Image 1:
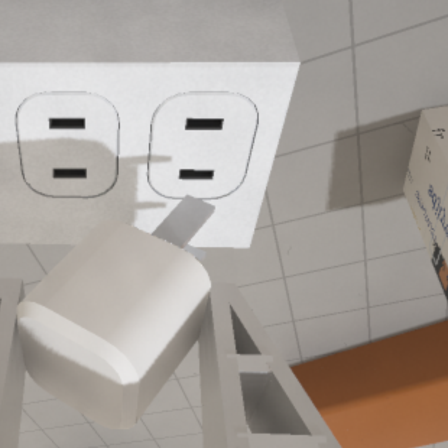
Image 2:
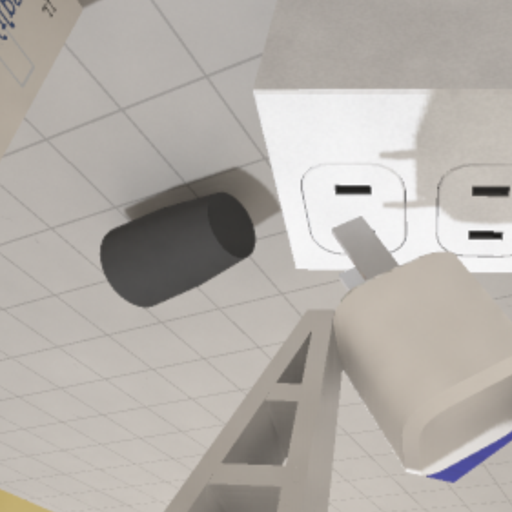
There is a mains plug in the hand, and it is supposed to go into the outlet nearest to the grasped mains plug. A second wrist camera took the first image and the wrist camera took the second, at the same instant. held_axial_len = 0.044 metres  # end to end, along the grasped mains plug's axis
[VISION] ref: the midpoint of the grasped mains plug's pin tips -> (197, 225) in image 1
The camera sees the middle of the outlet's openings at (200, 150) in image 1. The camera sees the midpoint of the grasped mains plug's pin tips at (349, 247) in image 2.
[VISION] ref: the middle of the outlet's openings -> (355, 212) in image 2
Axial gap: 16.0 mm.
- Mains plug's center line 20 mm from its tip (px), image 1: (145, 286)
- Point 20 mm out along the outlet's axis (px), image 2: (347, 285)
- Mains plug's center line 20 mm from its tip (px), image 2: (400, 319)
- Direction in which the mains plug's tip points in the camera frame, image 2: [-0.49, -0.73, 0.48]
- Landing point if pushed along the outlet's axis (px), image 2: (356, 189)
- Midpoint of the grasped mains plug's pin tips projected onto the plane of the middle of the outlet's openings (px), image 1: (193, 175)
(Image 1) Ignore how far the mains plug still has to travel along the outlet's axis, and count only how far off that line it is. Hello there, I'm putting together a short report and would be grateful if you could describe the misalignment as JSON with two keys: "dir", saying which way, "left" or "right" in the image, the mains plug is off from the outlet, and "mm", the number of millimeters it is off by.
{"dir": "left", "mm": 2}
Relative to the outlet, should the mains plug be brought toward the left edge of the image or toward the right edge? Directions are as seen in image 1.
It should be brought toward the right edge.
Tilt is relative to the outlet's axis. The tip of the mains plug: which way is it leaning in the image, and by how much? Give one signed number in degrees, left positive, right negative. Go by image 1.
-32°
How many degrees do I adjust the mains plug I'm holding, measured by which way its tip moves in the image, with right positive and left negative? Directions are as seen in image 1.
-32°
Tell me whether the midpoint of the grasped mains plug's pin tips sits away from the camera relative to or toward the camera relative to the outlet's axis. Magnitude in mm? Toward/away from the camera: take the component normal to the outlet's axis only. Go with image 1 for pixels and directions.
6 mm away
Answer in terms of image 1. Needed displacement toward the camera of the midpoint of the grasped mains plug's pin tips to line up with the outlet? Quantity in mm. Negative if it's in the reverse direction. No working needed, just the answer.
6
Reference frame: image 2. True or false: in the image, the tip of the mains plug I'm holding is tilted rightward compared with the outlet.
False
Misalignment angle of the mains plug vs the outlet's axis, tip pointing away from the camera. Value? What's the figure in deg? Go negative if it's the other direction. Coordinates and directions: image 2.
6
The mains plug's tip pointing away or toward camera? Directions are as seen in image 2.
away
